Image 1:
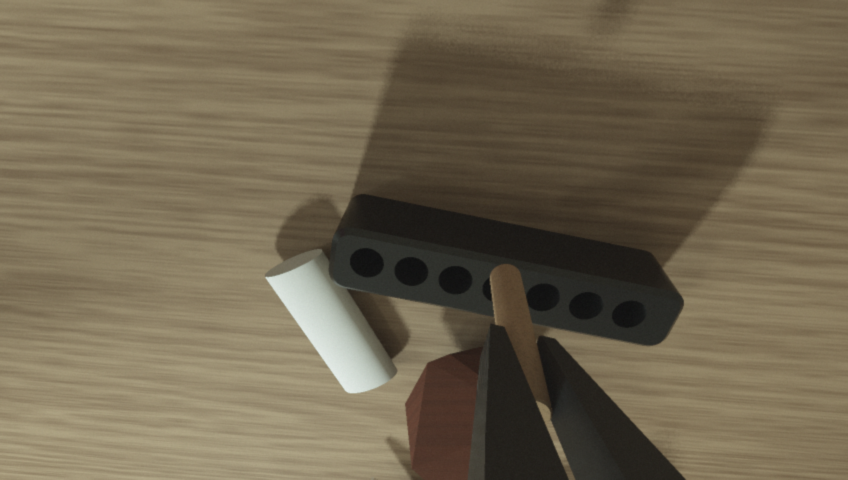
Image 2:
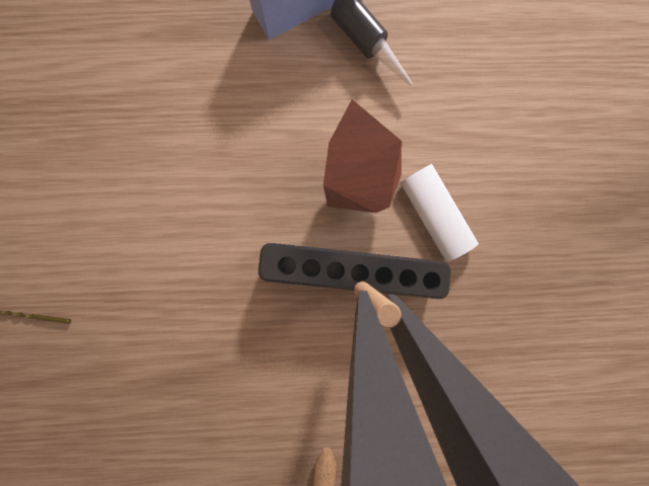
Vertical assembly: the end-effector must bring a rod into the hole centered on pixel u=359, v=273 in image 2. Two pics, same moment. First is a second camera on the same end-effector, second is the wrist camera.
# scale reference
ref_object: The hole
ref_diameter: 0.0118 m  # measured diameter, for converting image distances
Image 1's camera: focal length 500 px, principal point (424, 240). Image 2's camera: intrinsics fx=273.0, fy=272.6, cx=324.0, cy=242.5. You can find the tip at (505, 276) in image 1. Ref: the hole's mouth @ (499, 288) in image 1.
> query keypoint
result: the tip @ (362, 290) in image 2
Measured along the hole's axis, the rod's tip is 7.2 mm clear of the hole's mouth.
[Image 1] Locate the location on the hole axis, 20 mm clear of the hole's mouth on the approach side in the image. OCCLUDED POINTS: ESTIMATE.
(503, 324)
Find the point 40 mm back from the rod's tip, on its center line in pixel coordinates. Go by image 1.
(519, 356)
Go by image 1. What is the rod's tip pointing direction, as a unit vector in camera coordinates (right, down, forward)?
[0.06, -0.44, 0.90]
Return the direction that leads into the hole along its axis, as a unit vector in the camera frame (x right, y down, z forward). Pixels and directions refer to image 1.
[0.06, -0.47, 0.88]
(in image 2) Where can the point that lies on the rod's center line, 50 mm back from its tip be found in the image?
(382, 309)
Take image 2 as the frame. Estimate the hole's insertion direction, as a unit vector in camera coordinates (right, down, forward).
[-0.04, 0.04, 1.00]
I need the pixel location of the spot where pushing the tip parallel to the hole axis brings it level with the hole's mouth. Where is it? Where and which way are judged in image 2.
(360, 288)
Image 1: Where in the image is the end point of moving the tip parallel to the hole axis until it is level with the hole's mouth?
(503, 265)
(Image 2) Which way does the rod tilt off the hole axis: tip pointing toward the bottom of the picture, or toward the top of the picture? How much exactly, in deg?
up, 2°
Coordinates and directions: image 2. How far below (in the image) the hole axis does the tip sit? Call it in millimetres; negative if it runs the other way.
9.7
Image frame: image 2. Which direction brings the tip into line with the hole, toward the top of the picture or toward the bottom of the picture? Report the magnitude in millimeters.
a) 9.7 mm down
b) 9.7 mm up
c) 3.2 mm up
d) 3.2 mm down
b
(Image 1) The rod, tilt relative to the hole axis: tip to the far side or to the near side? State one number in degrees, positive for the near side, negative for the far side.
-2
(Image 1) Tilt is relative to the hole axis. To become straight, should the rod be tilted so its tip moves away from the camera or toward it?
It should be tilted so its tip moves toward the camera.
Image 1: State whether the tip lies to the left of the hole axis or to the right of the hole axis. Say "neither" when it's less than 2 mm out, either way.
right
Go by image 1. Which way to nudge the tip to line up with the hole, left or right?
left
